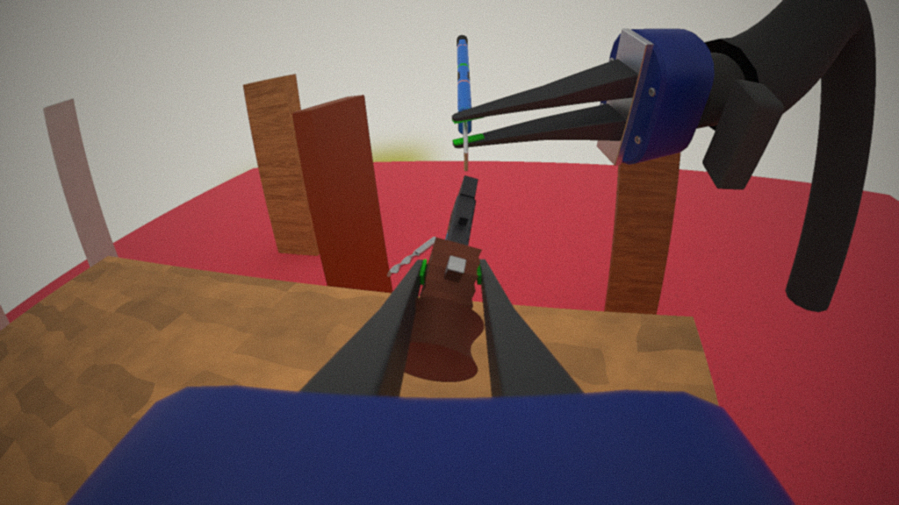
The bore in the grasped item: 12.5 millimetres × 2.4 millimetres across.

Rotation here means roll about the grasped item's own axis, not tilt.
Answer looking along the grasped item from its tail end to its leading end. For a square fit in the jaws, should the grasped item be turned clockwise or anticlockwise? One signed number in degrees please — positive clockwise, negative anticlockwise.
-13.8
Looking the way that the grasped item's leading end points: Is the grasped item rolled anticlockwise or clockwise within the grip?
clockwise
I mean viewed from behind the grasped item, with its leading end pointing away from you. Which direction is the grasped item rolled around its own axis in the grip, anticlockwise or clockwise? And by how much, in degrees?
clockwise, 13.8 degrees
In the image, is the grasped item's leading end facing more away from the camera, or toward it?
away
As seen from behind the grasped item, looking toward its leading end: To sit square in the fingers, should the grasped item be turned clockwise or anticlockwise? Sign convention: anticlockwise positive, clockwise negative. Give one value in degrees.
+13.8
